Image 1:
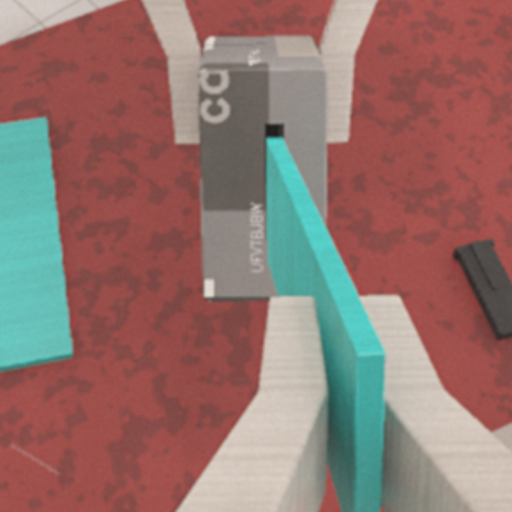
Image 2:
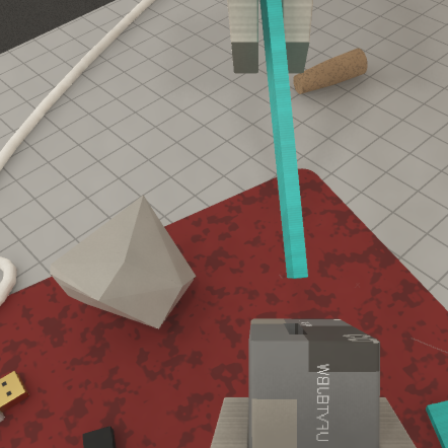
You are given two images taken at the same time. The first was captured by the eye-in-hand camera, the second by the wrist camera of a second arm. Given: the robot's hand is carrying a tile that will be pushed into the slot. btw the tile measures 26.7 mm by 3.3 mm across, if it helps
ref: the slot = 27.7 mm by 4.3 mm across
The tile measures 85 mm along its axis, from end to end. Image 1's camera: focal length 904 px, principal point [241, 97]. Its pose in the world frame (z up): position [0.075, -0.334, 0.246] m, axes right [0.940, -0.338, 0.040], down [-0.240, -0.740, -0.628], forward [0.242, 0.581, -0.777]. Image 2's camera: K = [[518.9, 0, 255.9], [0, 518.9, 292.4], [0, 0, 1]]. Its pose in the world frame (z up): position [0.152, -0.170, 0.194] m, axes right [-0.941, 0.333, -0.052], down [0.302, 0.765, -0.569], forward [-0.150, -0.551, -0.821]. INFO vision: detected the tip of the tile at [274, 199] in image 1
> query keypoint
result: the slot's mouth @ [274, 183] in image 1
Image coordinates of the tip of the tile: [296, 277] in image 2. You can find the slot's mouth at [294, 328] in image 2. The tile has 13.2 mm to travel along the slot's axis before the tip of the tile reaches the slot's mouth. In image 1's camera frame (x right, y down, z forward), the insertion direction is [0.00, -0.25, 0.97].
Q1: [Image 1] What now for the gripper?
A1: Tilt the tile's back end 6° left, pivoting on its tip. Shift the tile 1 mm away from the camera. Then push it straight in.

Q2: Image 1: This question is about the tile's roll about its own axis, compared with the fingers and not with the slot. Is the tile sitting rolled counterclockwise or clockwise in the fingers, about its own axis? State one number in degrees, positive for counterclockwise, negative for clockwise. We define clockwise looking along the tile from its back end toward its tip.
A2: 0
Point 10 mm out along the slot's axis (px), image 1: [276, 199]
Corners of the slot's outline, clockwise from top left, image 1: [264, 123], [284, 123], [284, 240], [265, 241]
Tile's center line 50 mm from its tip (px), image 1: [317, 314]
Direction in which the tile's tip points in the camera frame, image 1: [-0.10, -0.25, 0.96]
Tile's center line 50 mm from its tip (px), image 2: [277, 82]
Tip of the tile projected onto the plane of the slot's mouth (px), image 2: [296, 328]
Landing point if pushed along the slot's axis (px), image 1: [272, 178]
